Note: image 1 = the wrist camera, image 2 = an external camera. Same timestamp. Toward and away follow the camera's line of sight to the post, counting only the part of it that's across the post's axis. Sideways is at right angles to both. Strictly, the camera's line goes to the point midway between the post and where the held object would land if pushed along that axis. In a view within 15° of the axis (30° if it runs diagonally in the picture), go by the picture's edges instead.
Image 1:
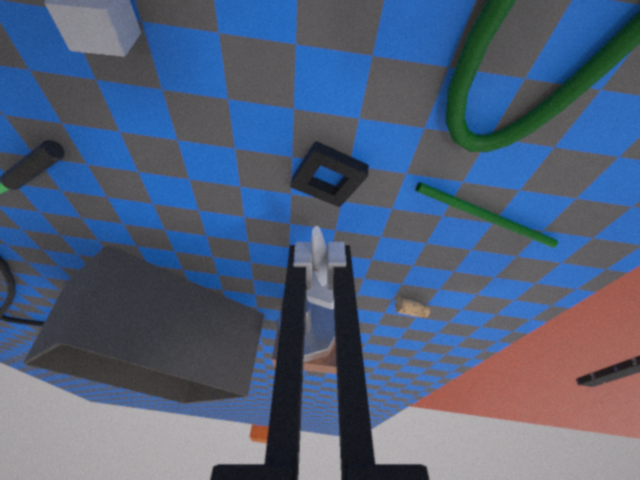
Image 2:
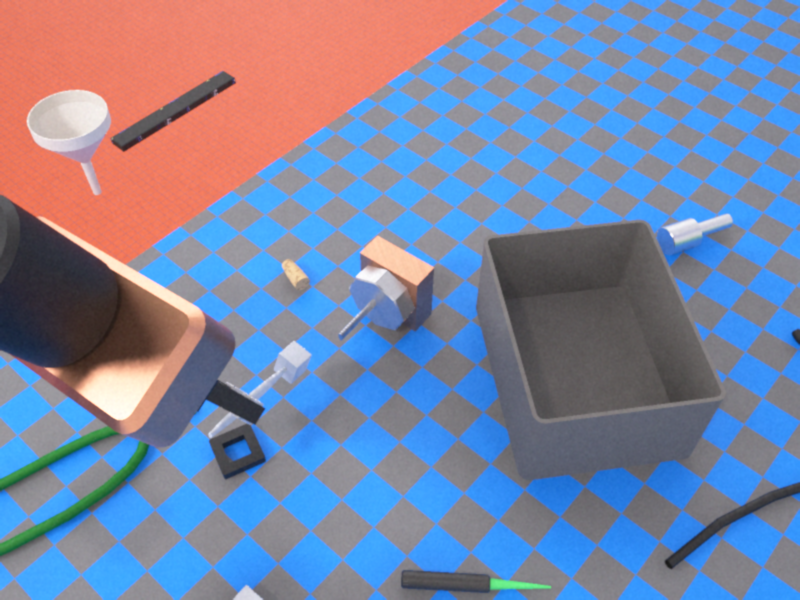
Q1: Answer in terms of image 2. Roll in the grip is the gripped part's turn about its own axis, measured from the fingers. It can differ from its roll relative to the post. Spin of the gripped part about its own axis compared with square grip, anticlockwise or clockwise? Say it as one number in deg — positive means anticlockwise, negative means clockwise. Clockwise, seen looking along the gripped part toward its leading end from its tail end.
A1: -19

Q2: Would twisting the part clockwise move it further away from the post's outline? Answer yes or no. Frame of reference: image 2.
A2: Yes

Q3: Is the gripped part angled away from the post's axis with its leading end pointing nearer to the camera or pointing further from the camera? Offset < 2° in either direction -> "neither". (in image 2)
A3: further

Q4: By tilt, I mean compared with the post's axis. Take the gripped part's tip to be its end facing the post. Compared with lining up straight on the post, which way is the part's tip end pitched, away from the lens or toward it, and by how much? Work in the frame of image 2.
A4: Away from the lens, 11°

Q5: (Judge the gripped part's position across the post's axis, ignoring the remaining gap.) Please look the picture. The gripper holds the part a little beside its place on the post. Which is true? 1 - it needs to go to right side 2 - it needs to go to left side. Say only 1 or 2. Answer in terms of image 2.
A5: 1

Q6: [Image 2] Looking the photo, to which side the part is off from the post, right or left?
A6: Left
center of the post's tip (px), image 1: x=307, y=306
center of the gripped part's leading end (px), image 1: x=325, y=290
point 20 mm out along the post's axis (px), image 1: x=306, y=292
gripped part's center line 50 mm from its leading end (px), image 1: x=320, y=259
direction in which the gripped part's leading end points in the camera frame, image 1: [0.06, 0.38, 0.92]
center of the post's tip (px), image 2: x=340, y=337
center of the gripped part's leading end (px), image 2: x=299, y=355
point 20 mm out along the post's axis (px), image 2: x=320, y=357
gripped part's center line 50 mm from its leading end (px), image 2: x=246, y=403
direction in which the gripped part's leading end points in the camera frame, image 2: [0.55, -0.52, 0.65]
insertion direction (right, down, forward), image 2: [0.59, -0.63, 0.50]
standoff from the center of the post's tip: 26.5 mm
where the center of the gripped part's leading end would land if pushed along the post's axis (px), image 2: x=327, y=328
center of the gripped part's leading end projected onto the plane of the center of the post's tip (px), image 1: x=325, y=308

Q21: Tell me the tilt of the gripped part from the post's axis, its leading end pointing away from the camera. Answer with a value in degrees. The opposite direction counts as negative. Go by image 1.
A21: 10

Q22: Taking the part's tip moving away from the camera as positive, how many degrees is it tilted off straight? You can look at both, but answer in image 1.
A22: 10°
